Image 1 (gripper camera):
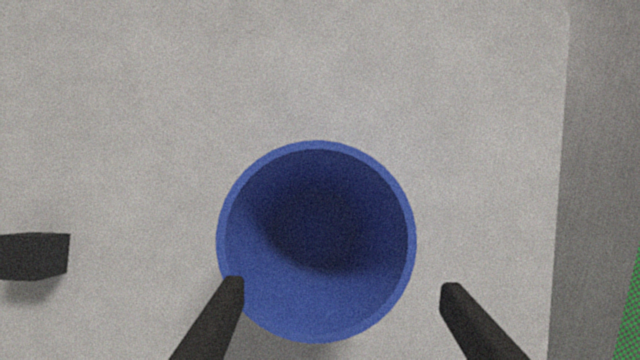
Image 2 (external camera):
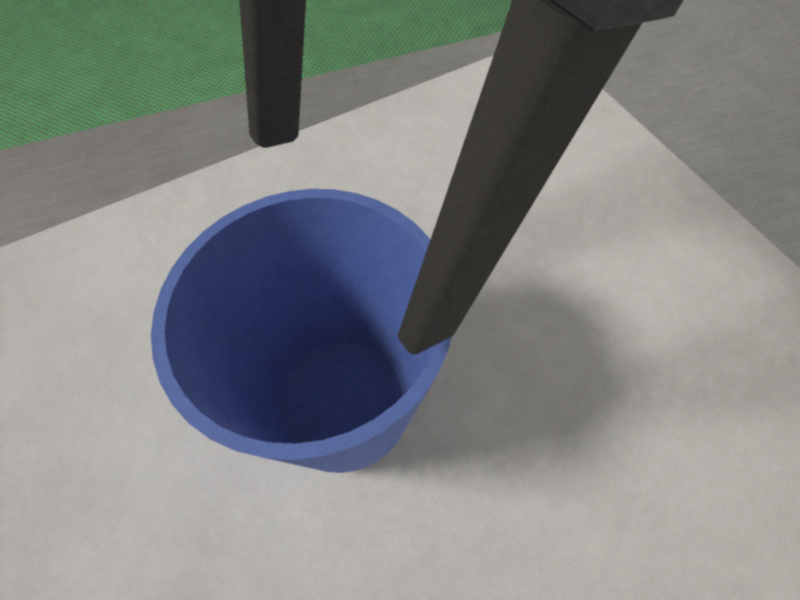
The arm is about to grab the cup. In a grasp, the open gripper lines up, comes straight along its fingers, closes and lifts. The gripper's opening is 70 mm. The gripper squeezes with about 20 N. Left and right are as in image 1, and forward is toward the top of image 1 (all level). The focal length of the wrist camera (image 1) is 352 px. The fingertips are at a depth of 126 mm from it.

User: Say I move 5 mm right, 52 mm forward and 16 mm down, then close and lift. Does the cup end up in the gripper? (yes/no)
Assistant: no

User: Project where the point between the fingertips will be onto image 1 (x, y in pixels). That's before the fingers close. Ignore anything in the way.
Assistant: [350, 156]
